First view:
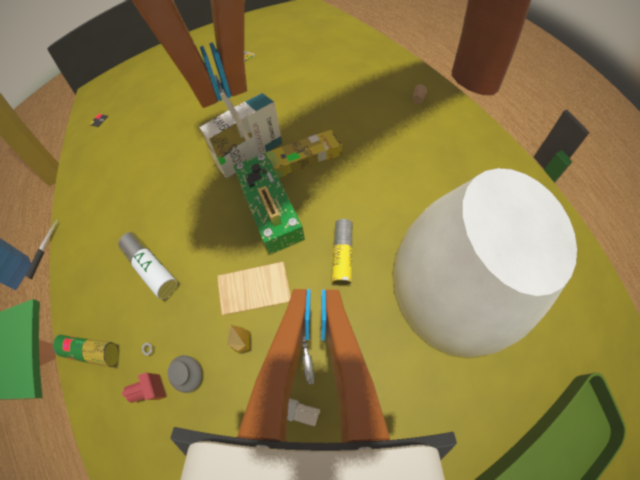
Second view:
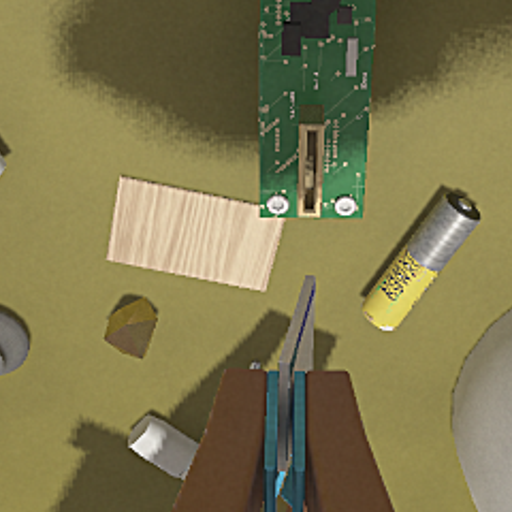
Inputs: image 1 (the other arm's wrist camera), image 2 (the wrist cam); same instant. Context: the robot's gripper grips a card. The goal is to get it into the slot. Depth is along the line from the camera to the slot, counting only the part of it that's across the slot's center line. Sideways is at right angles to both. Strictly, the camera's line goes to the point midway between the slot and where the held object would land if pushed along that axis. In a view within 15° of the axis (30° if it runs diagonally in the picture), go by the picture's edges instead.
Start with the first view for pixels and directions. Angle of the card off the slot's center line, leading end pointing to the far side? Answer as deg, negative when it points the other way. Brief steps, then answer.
Leading end at (243,128)
30 mm back along its center line: (219,86)
If it were straight, that would be at (229,84)
The difference has a component of 2.2 px to the far side
At about 0.99 px/mm, that's 2.2 / 0.99 = 2.2 mm
Its back end leans asin(2.2 / 30) = 4° that way, so its leading end points to the near side
=> -4

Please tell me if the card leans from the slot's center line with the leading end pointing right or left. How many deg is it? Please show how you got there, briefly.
Leading end at (243,128)
30 mm back along its center line: (219,86)
If it were straight, that would be at (229,84)
The difference has a component of 10.2 px left
At about 2.08 px/mm, that's 10.2 / 2.08 = 4.9 mm
Its back end leans asin(4.9 / 30) = 9° that way, so its leading end points right
=> Right, 9°
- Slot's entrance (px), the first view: (268,201)
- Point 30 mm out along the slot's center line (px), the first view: (259,175)
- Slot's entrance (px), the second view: (310,172)
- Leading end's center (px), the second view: (309,325)
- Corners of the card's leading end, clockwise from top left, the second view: (306,274), (316,275), (312,373), (302,372)
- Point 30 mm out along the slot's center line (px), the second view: (311,229)
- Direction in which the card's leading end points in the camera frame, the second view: [0.16, -0.42, 0.90]
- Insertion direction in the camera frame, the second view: [0.00, -0.50, 0.87]
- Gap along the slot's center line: 70.7 mm
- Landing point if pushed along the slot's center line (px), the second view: (307,169)
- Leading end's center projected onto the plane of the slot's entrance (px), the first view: (266,200)

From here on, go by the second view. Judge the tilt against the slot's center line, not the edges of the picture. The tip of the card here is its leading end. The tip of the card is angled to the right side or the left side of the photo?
It is angled to the right side.

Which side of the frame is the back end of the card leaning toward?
Left
